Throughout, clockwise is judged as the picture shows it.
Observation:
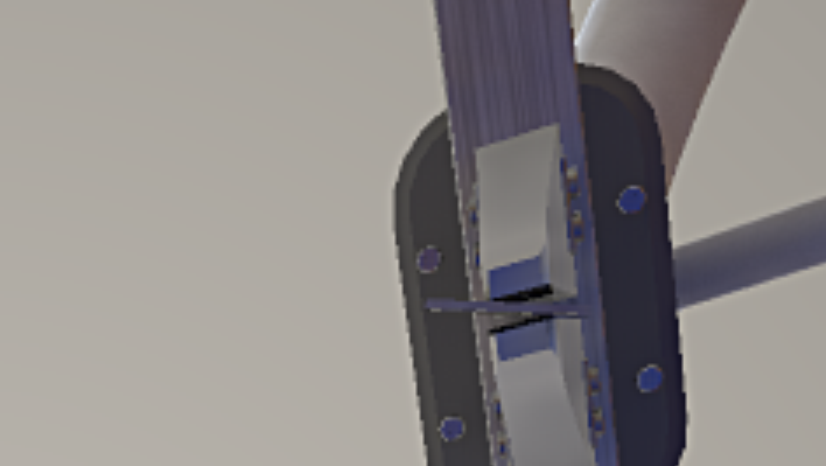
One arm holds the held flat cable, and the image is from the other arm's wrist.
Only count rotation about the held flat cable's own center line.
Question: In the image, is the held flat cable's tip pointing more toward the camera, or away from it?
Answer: toward
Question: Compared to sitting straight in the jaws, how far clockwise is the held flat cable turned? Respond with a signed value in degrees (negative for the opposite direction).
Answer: 18
